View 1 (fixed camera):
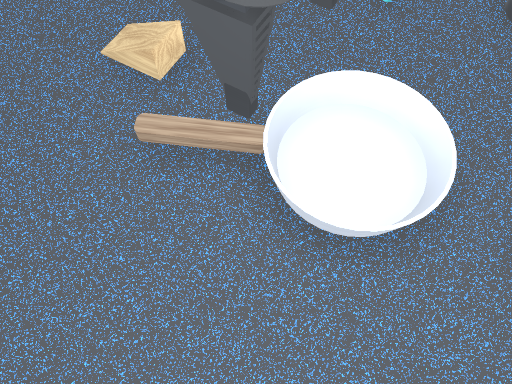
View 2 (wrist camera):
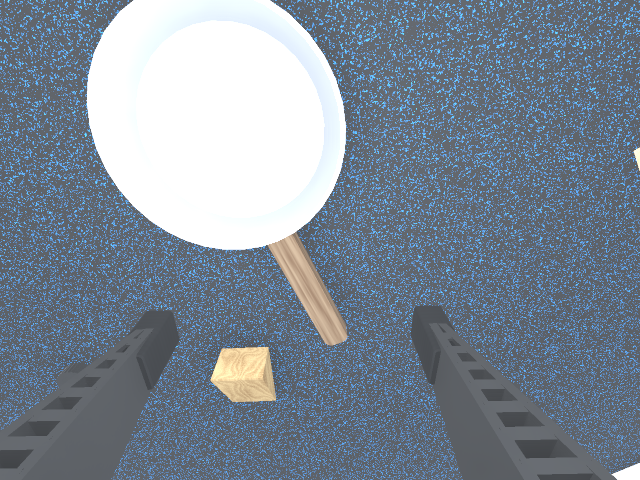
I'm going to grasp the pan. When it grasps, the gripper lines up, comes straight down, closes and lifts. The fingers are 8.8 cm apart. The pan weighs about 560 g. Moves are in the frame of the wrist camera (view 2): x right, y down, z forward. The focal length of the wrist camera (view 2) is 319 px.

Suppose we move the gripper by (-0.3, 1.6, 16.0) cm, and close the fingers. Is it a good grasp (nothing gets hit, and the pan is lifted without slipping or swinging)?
No
